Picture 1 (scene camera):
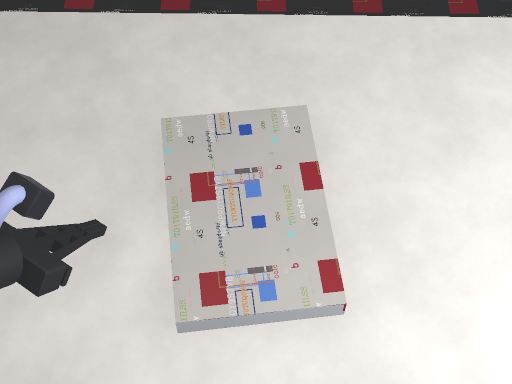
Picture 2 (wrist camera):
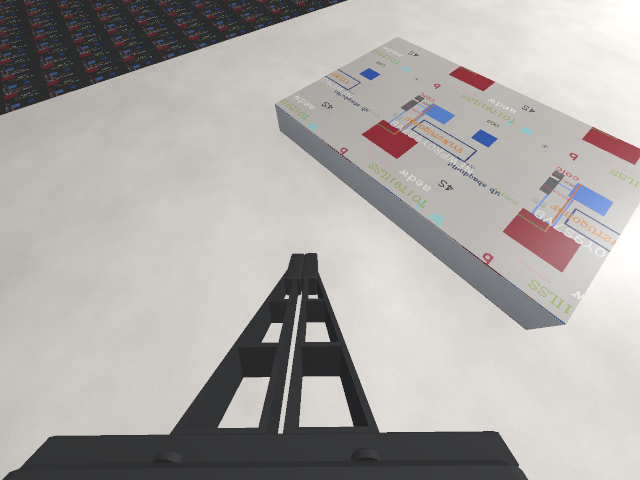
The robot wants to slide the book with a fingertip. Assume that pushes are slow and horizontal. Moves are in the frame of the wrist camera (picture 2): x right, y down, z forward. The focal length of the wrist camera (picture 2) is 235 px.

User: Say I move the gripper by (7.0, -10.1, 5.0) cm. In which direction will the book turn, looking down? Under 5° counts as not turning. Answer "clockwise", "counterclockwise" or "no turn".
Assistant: clockwise

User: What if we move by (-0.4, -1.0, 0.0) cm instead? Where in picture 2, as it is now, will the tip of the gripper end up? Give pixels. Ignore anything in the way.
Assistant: (297, 243)

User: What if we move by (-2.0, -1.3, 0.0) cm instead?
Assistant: (271, 238)

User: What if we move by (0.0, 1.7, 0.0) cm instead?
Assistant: (304, 289)

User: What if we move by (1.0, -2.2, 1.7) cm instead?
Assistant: (321, 224)

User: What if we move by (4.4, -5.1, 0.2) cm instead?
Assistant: (378, 175)
